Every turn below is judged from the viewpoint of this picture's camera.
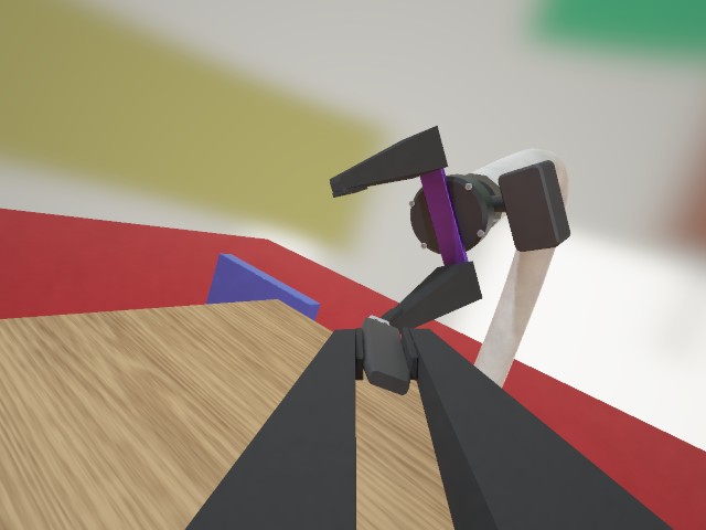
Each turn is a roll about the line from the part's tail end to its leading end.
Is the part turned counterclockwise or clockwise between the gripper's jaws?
Clockwise
